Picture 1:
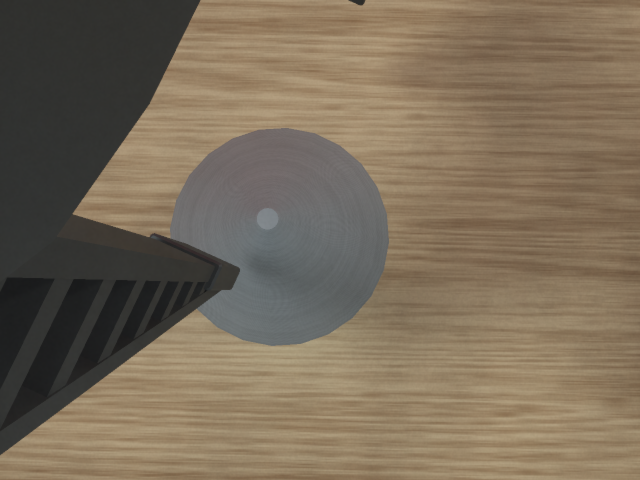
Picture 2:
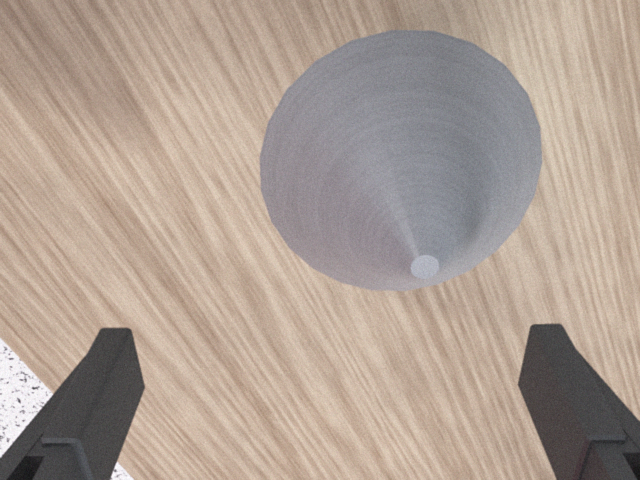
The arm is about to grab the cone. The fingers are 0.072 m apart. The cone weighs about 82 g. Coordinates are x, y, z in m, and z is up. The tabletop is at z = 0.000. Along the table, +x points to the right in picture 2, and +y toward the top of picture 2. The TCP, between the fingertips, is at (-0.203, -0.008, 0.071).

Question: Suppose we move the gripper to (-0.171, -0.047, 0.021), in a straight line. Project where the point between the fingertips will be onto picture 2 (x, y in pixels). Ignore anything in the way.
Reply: (434, 345)

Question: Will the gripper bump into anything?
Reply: No.

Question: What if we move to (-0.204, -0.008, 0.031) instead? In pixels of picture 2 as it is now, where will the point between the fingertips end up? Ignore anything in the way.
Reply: (323, 247)

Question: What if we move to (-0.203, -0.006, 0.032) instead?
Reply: (329, 244)
